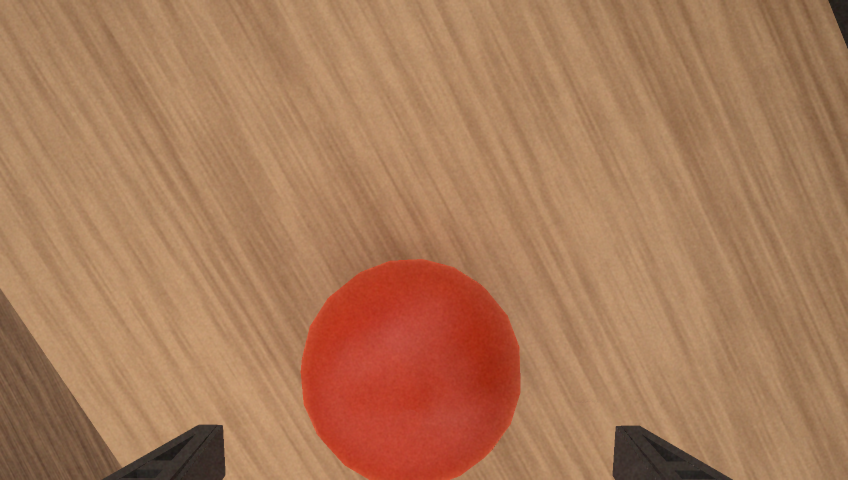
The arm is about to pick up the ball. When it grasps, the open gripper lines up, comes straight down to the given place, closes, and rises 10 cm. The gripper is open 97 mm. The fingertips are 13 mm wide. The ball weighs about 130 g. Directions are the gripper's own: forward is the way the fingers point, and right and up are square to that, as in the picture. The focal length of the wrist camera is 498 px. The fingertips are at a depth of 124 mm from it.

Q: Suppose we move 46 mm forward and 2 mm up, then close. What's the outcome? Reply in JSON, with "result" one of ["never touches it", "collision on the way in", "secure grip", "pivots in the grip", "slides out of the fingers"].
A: {"result": "secure grip"}

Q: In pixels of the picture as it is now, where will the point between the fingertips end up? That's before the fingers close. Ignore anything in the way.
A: (418, 368)
